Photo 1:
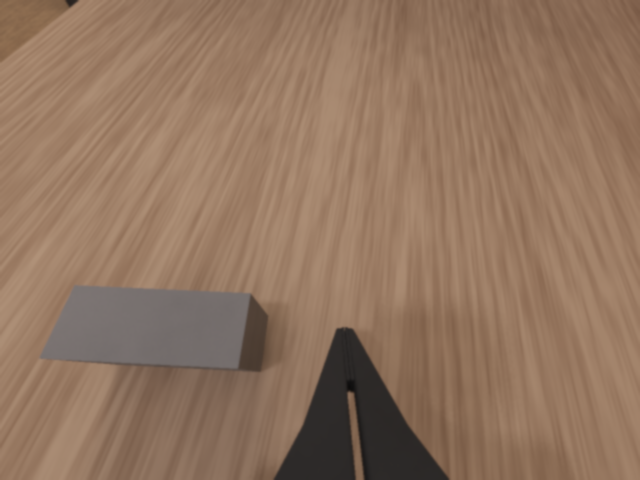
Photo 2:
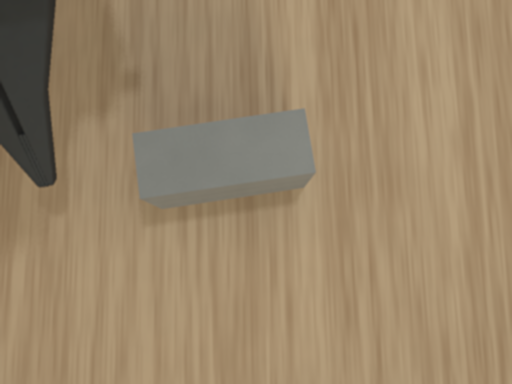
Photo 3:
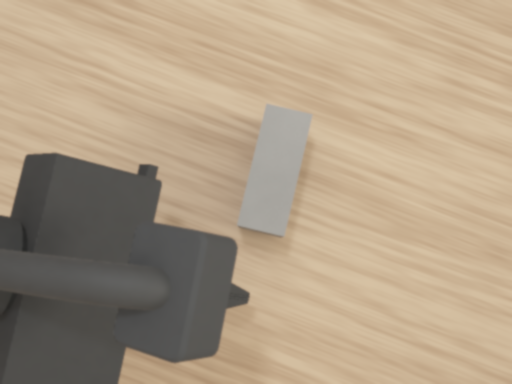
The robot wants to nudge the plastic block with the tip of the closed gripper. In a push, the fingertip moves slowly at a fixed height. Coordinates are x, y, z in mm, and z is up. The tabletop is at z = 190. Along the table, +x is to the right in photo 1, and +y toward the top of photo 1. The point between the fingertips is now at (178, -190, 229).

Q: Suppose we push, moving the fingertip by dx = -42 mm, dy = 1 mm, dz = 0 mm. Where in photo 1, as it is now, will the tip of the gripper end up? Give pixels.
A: (240, 329)

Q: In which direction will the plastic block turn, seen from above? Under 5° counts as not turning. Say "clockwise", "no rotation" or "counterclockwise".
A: no rotation
